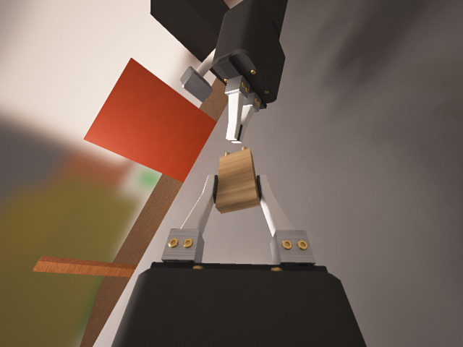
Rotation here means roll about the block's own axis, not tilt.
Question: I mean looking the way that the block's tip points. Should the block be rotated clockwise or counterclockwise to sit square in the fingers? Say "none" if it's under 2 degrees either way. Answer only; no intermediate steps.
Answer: clockwise
